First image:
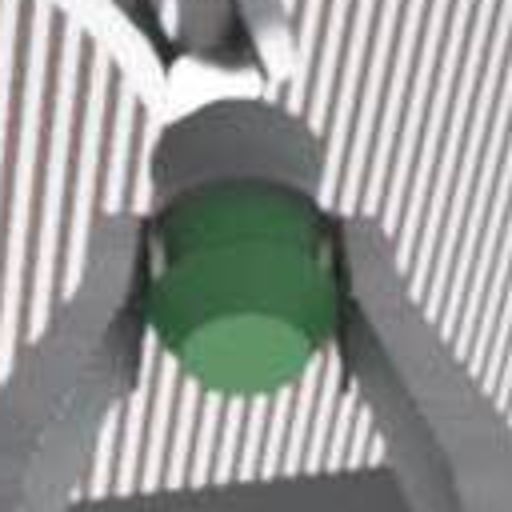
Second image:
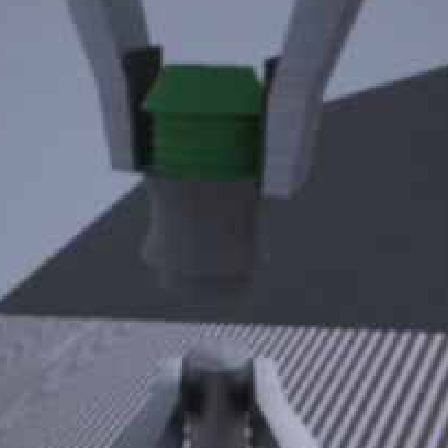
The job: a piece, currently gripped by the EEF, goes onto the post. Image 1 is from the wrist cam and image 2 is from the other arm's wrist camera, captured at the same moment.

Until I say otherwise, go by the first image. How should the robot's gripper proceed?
Tilt the piece's back end 5° toward the viewer, pivoting on its leading end. Shift the piece 4.1 mm to the left and 1.2 mm toward the viewer. Then push it straight on.
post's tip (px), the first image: [214, 85]
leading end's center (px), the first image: [235, 144]
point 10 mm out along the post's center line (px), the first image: [214, 109]
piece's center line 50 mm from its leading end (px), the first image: [245, 336]
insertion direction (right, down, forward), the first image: [0.00, -0.57, 0.82]
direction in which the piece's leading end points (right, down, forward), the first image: [0.00, -0.64, 0.77]
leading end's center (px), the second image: [205, 281]
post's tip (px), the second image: [217, 352]
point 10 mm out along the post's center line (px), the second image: [217, 323]
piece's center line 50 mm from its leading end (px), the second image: [208, 85]
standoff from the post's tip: 22.0 mm
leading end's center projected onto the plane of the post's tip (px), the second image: [206, 347]
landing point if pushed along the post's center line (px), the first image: [233, 89]
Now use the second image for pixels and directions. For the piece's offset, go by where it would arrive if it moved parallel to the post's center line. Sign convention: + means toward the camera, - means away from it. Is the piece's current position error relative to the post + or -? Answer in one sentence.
The error is -.
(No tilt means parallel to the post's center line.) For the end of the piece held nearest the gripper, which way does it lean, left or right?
right
